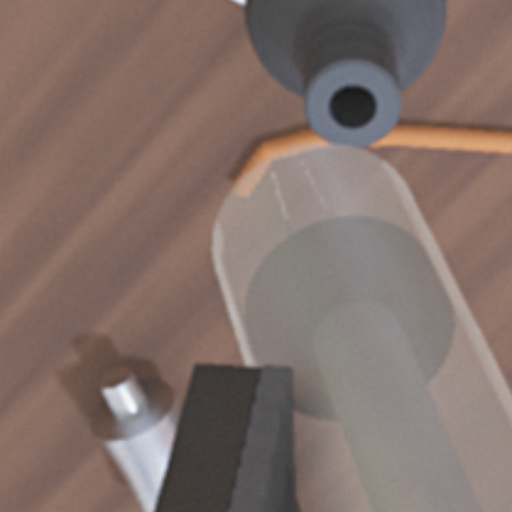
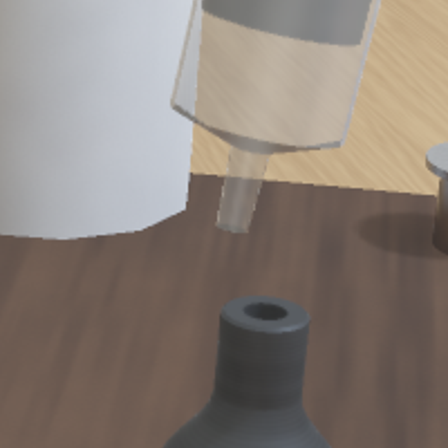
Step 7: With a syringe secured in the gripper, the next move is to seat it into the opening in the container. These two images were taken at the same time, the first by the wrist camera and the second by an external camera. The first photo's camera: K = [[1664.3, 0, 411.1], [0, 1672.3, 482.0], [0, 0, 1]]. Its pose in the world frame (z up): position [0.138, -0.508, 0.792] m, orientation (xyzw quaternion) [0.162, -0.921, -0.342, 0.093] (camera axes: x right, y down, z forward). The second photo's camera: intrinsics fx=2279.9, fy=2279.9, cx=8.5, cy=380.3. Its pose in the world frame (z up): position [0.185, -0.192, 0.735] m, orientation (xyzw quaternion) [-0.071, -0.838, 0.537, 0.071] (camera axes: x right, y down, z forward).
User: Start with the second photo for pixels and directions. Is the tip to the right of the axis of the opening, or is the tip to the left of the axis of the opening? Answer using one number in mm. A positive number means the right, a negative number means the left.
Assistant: -4.8
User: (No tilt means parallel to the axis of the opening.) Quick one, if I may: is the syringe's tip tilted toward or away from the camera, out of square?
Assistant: Toward
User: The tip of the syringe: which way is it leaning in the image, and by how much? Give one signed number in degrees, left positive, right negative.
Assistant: 8°
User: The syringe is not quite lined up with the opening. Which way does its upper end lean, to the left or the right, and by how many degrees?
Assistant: To the right, 8°
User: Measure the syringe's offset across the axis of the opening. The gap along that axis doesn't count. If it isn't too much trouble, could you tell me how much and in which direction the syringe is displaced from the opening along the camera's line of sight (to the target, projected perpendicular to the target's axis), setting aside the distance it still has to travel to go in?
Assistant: 5.0 mm toward the camera
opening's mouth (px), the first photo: (352, 107)
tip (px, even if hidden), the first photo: (289, 173)
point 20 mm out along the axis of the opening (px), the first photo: (360, 208)
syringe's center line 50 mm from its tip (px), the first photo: (416, 485)
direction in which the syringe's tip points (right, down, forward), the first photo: [-0.26, -0.63, 0.73]
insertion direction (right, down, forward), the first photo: [-0.06, -0.66, 0.75]
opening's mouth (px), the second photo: (265, 311)
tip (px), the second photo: (231, 228)
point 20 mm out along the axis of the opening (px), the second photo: (281, 149)
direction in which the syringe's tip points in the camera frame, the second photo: [-0.20, 0.93, 0.30]
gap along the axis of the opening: 11.8 mm
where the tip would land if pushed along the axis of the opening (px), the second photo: (223, 324)
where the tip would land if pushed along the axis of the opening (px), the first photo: (289, 115)
